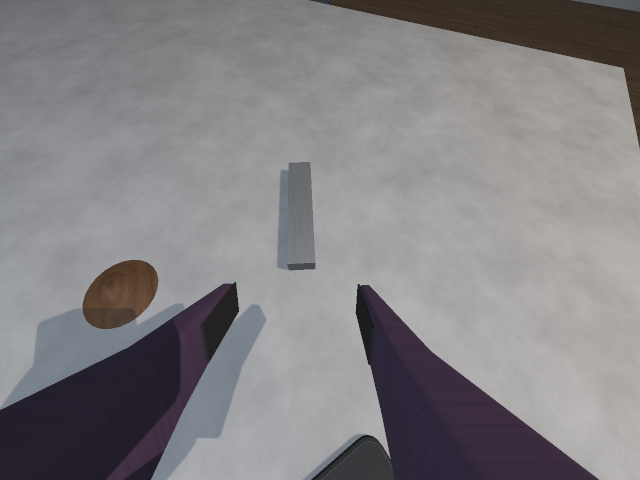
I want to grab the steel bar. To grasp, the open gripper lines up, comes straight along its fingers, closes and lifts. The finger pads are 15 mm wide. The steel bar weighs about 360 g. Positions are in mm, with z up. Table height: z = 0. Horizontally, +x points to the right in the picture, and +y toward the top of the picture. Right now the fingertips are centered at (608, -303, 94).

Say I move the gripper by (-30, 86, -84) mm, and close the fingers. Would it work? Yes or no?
No
